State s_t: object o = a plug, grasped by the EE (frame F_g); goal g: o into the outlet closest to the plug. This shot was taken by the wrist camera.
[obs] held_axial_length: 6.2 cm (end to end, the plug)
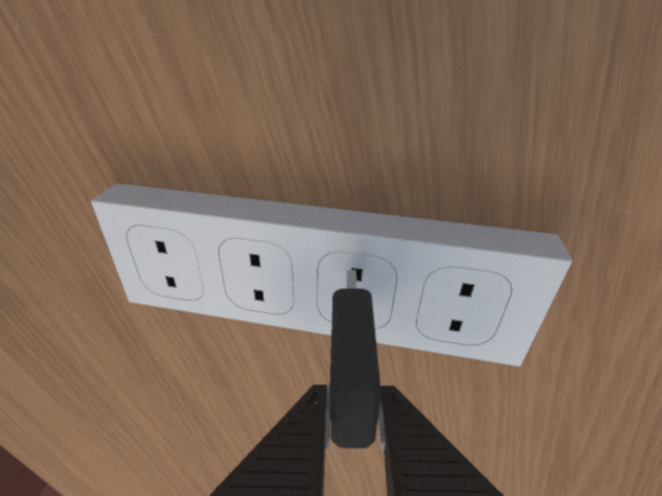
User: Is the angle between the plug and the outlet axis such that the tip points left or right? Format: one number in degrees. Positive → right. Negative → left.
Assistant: -9.6
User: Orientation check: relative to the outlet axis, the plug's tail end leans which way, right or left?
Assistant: right
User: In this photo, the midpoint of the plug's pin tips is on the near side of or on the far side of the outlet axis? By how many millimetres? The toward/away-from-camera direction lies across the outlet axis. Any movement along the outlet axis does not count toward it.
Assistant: 1.9 mm to the near side
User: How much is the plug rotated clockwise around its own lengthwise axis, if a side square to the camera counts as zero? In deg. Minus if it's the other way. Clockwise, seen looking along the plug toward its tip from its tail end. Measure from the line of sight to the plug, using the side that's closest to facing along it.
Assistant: 2.3
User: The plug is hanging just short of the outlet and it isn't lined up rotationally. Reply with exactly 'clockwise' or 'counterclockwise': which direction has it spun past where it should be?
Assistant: counterclockwise
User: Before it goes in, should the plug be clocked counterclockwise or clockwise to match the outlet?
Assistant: clockwise
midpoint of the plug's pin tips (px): (350, 293)
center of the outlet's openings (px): (355, 293)
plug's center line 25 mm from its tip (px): (351, 334)
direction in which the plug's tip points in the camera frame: [0.02, -0.58, 0.82]
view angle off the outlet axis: 41.5°
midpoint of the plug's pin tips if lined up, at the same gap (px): (354, 297)
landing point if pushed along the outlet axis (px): (351, 289)
